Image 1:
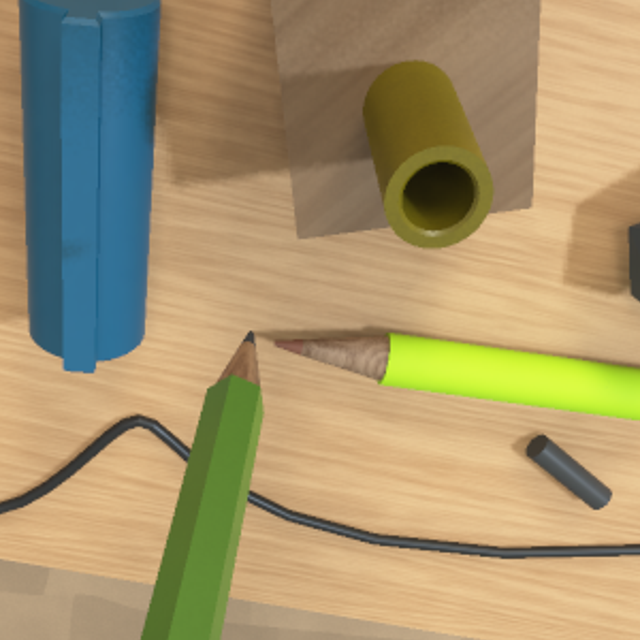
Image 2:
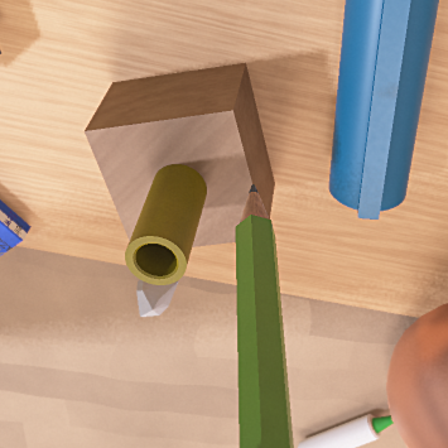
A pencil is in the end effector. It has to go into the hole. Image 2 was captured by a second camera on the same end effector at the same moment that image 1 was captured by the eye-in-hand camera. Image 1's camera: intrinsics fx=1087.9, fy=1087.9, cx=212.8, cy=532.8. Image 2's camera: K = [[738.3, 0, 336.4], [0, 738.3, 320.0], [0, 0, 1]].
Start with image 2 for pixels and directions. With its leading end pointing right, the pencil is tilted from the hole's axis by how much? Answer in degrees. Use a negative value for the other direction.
-7
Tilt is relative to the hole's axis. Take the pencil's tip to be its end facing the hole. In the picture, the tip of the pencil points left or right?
left
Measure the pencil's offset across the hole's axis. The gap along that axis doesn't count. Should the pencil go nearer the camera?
No
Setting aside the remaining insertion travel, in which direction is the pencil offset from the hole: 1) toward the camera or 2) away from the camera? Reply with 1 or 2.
1
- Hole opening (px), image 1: x=438, y=199
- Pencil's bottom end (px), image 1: x=251, y=333
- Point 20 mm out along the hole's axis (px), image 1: x=456, y=254
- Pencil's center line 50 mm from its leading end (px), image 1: x=211, y=504
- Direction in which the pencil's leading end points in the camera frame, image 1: [0.14, -0.65, 0.74]
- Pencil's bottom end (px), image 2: x=253, y=186
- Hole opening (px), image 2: x=155, y=261
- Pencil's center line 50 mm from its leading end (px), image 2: x=259, y=302
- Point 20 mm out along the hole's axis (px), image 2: x=141, y=304
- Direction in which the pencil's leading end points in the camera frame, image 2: [-0.11, -0.66, 0.74]
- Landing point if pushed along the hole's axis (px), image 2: x=253, y=185
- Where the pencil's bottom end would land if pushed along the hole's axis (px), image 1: x=251, y=332
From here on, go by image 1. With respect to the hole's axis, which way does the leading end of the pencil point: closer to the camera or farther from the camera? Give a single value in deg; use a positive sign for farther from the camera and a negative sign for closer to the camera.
+2
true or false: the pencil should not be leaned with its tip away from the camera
true
